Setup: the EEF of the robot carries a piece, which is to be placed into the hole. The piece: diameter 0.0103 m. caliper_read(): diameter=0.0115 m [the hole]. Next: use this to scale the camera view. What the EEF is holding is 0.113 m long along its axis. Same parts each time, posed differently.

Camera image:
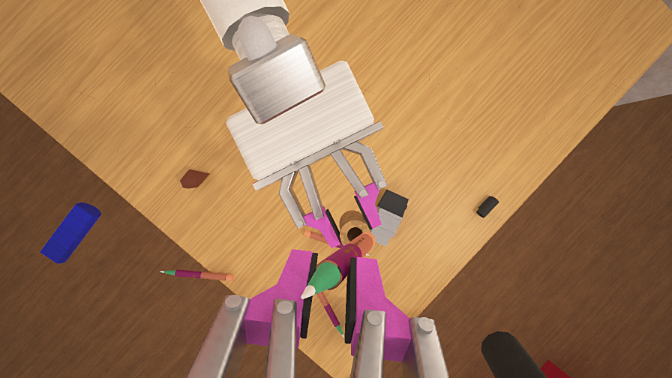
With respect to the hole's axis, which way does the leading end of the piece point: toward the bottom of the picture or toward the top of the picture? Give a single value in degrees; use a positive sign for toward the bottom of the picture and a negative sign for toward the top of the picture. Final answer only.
7

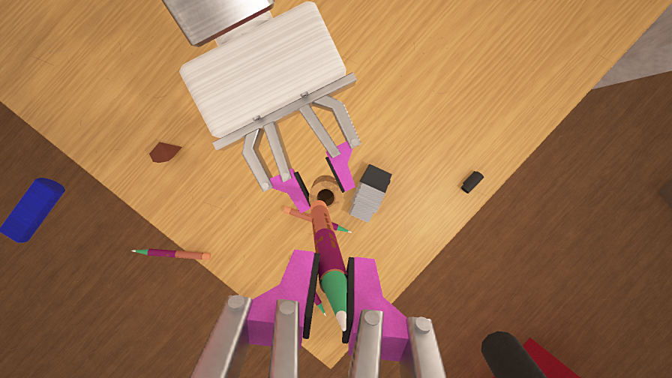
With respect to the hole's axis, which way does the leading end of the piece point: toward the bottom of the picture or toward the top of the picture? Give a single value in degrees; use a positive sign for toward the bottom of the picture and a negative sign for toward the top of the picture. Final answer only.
-6

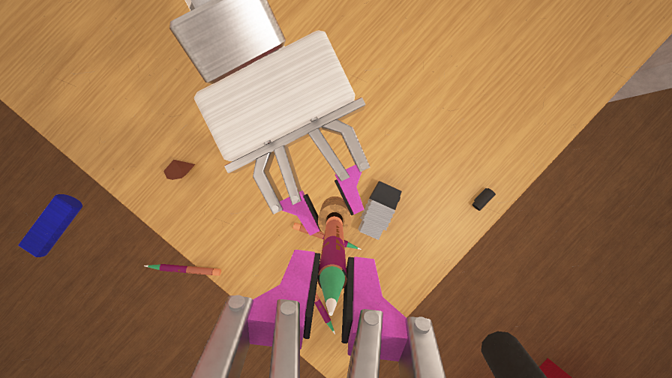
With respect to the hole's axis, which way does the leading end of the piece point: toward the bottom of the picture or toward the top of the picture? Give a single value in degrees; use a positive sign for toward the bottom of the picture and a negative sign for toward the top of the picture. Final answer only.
0

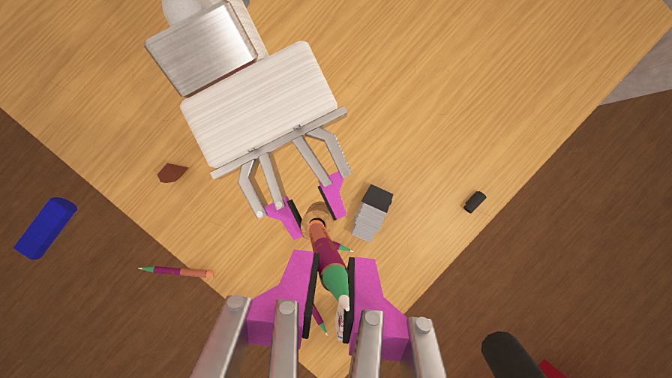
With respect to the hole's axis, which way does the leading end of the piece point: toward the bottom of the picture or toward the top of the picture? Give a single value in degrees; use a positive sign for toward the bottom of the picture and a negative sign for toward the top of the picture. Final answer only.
1

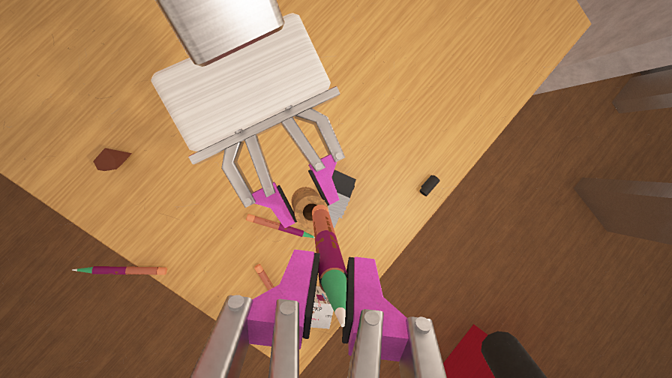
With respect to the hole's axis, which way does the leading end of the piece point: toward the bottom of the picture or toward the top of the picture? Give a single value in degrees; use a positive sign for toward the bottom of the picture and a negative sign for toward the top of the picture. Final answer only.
-3

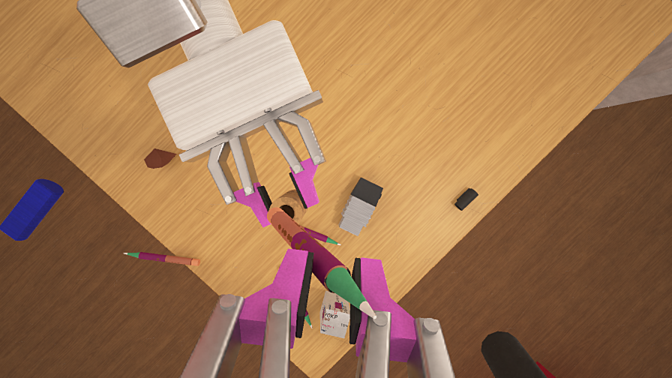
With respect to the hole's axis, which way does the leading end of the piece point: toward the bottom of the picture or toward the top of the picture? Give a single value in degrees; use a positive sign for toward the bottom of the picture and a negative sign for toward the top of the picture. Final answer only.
-4

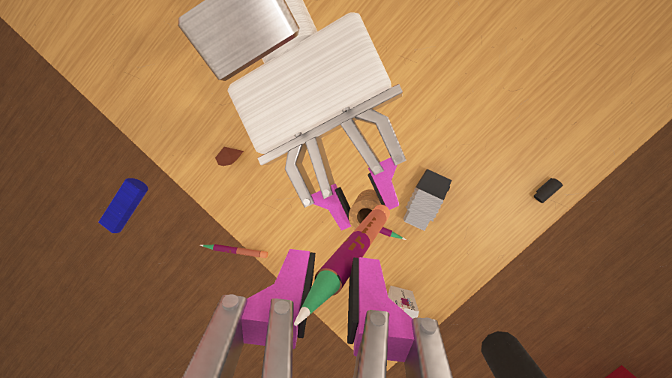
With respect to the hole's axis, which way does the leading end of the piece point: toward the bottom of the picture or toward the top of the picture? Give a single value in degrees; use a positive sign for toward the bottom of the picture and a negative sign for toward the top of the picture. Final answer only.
-3

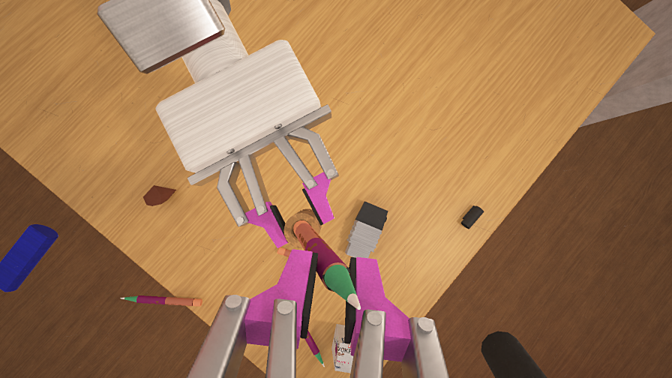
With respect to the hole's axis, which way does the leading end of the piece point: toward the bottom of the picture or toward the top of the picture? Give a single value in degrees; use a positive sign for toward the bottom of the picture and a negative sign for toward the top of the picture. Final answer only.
-4
